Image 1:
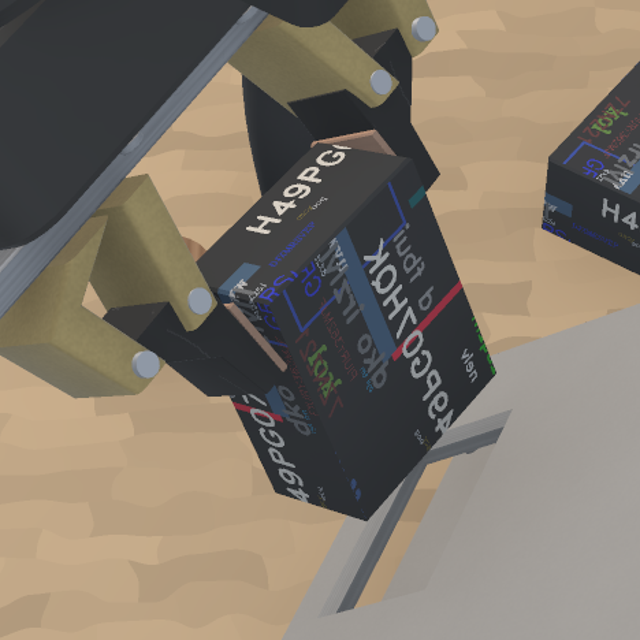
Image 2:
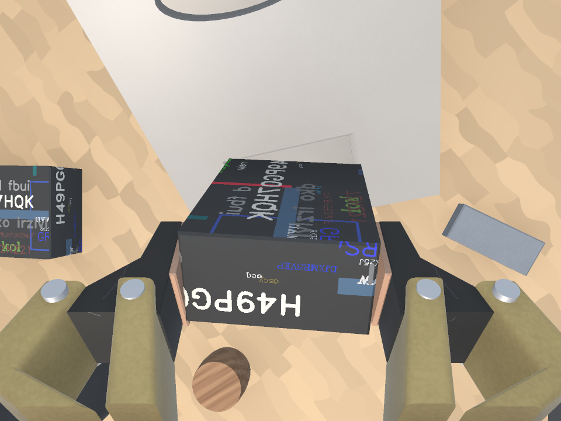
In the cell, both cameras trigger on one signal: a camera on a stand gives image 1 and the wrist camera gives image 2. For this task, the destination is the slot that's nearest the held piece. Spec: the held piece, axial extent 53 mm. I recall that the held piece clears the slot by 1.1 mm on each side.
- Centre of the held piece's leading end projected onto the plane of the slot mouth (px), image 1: (450, 503)
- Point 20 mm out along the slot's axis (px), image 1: (352, 442)
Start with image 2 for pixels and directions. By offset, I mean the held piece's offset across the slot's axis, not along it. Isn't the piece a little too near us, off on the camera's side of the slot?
Yes
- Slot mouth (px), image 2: (296, 178)
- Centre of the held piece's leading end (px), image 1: (387, 434)
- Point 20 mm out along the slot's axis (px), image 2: (298, 215)
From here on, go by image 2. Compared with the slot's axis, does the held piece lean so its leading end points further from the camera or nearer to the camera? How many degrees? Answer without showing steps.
Further, 20.8 deg
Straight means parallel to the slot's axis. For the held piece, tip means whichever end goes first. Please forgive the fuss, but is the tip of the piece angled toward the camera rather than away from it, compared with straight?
No
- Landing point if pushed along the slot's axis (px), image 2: (291, 158)
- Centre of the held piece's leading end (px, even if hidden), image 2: (293, 194)
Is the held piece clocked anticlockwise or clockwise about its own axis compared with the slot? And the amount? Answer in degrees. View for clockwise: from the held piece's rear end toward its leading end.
Clockwise, 14.7 deg
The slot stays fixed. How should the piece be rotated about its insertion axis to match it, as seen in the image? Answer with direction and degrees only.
counterclockwise 14.7 degrees
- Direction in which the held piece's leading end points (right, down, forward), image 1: [0.33, 0.78, 0.53]
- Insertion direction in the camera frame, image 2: [-0.01, -0.70, 0.71]
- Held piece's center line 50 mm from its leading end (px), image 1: (299, 231)
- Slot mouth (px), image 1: (416, 512)
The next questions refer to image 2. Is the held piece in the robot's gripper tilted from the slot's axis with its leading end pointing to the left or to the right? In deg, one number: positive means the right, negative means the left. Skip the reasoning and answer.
+4.9
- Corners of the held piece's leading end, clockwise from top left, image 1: (406, 355), (493, 377), (367, 521), (280, 493)
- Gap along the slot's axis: 19 mm
